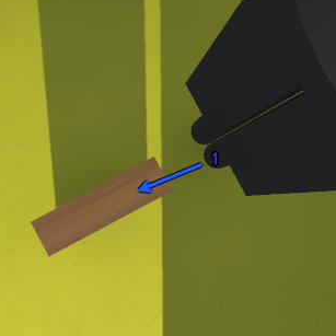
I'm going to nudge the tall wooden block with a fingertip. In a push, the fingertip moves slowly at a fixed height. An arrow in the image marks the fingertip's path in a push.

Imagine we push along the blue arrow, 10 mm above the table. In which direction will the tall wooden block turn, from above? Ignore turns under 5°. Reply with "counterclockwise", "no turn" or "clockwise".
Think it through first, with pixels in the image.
The push goes from (200, 164) to (140, 189).
In the image, it goes mostly left.
The center of mass is at (101, 205).
The push's line passes through the center of mass.
Pushing left, through the center of mass, slides it with almost no turn.
Answer: no turn
